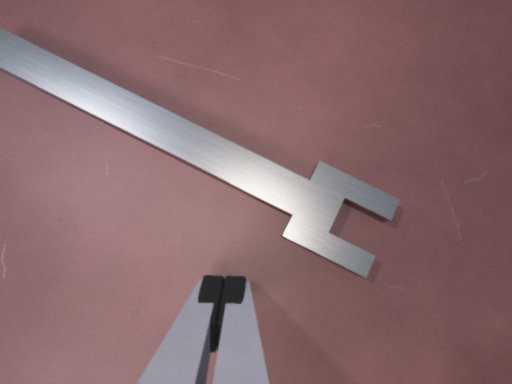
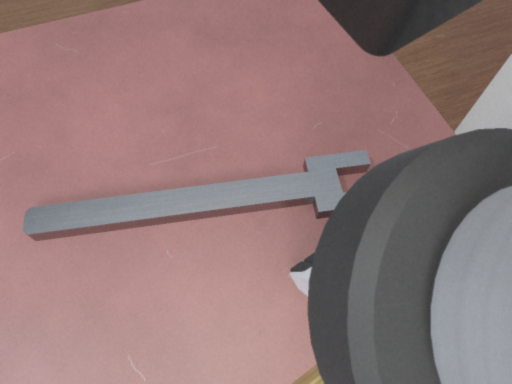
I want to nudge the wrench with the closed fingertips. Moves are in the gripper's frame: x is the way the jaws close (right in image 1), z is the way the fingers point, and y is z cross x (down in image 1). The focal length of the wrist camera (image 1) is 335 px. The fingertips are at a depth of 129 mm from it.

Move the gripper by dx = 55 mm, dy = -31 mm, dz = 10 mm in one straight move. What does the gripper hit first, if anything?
The wrench

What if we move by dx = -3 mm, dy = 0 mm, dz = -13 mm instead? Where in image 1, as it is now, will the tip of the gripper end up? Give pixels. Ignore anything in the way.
(213, 308)

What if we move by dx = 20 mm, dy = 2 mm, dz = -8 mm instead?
(277, 305)
